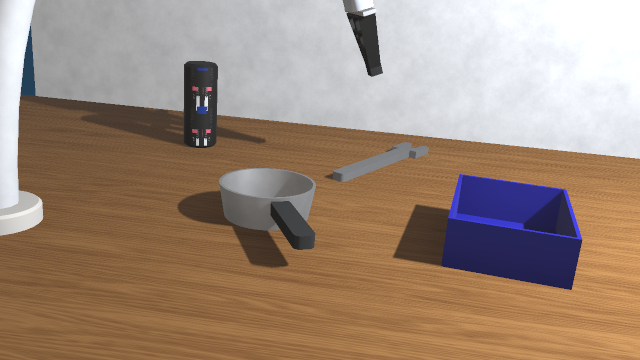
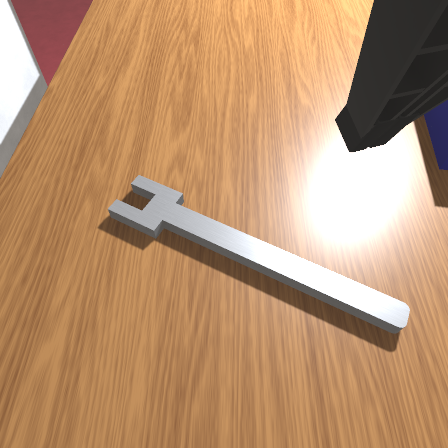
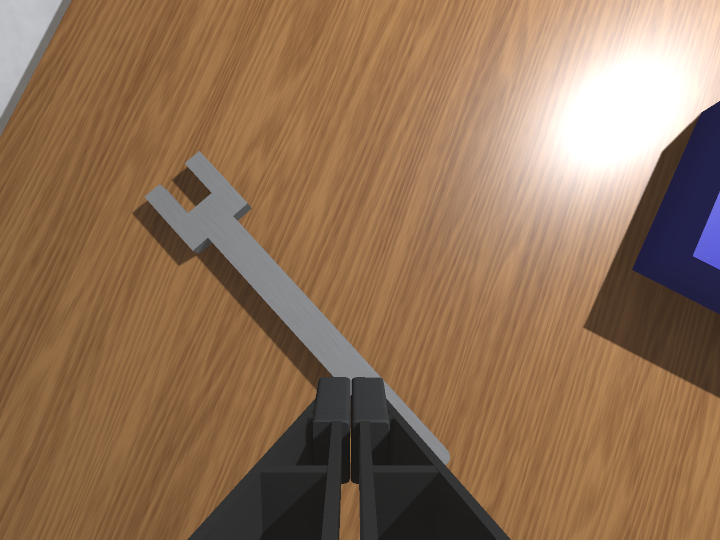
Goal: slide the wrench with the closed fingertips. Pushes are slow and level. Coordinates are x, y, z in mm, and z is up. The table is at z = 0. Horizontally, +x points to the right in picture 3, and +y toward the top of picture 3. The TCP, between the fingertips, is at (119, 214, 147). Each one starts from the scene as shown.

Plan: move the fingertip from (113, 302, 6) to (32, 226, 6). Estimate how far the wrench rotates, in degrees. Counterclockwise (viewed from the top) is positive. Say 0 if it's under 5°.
31

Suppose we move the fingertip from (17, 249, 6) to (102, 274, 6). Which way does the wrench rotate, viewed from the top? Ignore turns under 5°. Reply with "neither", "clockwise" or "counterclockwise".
clockwise

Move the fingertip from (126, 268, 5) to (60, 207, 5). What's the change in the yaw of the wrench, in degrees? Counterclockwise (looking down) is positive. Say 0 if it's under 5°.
-34

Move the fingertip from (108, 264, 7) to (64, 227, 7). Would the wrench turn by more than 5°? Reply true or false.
true

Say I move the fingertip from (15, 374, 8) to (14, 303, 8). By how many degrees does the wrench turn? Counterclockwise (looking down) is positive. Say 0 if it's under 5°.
14

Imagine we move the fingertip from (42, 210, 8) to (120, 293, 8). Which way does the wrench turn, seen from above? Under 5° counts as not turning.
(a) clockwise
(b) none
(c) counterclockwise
c

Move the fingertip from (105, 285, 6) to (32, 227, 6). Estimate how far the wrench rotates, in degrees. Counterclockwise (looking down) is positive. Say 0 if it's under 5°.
28

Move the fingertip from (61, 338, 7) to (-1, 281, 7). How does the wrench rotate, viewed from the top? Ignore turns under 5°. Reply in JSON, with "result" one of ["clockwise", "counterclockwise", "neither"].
{"result": "counterclockwise"}

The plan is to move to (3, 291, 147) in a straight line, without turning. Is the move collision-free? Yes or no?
Yes

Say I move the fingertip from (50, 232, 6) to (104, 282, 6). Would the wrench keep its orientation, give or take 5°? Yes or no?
No
